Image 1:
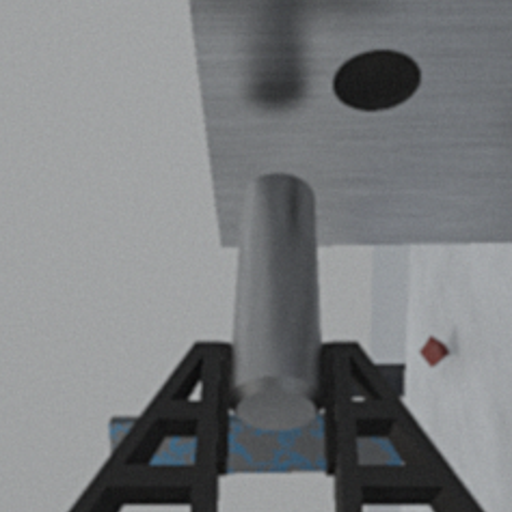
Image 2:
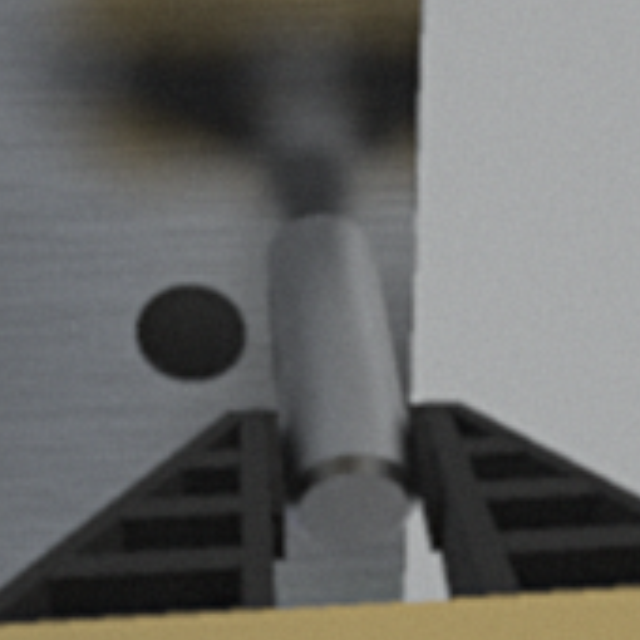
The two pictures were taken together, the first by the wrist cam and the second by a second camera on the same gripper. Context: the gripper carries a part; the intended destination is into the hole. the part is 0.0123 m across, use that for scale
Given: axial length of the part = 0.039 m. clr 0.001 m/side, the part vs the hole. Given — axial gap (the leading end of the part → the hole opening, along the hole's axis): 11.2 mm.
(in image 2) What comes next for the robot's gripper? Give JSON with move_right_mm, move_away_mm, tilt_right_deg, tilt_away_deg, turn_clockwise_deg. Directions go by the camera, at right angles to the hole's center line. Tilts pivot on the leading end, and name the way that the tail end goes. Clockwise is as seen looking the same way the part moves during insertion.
{"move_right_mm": -15.3, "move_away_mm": 16.3, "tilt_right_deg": -2, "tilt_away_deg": -12, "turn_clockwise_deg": 0}
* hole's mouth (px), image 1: (376, 82)
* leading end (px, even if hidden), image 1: (278, 195)
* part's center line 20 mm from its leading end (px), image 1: (277, 288)
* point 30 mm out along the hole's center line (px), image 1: (400, 242)
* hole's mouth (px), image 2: (191, 334)
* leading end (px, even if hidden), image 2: (318, 254)
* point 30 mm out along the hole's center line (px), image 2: (179, 466)
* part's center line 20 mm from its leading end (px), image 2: (333, 369)
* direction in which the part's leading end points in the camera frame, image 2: [-0.09, -0.68, 0.72]
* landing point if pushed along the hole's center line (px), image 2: (314, 216)
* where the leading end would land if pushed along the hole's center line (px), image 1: (277, 144)
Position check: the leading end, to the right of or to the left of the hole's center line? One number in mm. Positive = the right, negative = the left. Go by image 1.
-18
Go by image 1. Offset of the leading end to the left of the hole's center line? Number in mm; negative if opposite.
18
